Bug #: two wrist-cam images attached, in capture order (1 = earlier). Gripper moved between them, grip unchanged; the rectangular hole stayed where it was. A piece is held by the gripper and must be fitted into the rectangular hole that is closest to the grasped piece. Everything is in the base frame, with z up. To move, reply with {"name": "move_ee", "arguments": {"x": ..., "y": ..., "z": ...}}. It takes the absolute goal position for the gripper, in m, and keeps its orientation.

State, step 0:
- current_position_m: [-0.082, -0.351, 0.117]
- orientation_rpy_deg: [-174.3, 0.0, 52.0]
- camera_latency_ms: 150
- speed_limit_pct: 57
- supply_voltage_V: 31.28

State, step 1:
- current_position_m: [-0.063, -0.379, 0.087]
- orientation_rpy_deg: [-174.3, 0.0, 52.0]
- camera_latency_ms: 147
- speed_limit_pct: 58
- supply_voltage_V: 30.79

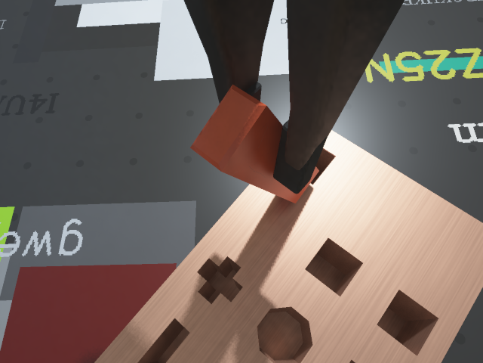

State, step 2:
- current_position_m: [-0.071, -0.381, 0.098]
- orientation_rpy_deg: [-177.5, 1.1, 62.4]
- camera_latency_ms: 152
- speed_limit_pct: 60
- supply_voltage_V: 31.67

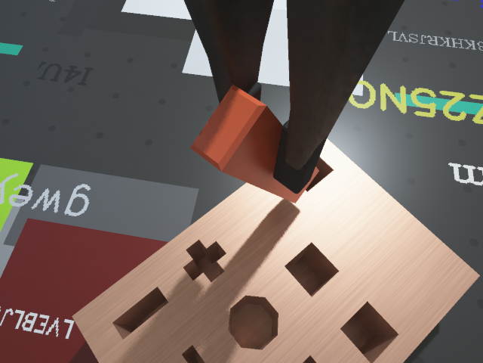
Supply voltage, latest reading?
31.67 V
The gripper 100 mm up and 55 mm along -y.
{"name": "move_ee", "arguments": {"x": -0.071, "y": -0.436, "z": 0.198}}
